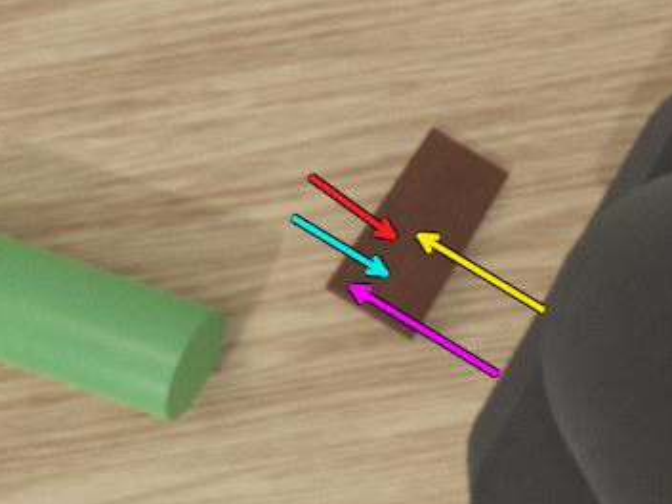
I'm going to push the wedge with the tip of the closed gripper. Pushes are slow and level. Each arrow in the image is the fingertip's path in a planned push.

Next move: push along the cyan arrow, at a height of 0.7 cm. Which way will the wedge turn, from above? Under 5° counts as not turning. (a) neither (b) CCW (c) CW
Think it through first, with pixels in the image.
The push goes from [294, 218] to [384, 272].
In the image, it goes mostly right.
The center of mass is at [410, 249].
The push's line passes below the center of mass.
Pushing right, below the center of mass, turns it counterclockwise.
Answer: b
